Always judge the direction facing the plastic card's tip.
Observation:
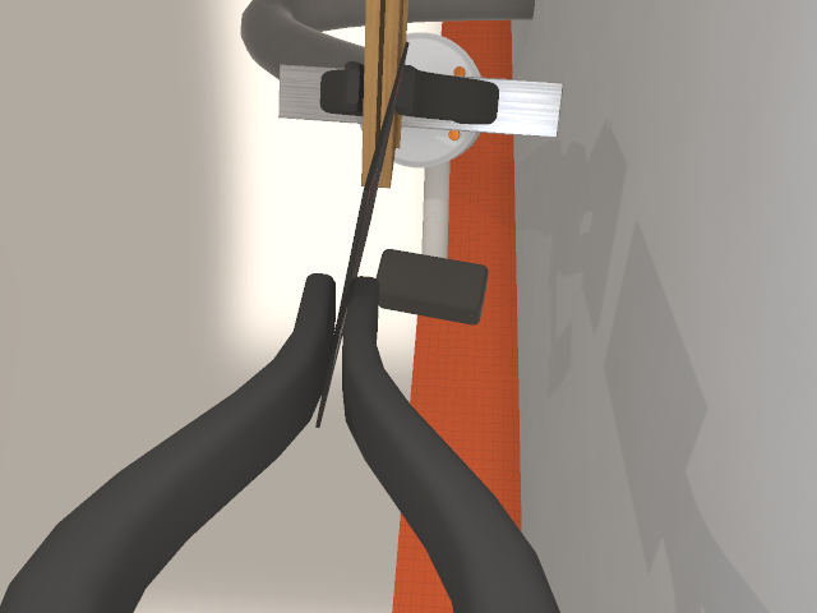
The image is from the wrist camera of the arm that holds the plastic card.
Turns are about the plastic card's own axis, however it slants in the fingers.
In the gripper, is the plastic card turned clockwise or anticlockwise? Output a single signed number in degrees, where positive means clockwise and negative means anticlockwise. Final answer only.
-9
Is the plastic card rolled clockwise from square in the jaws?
no
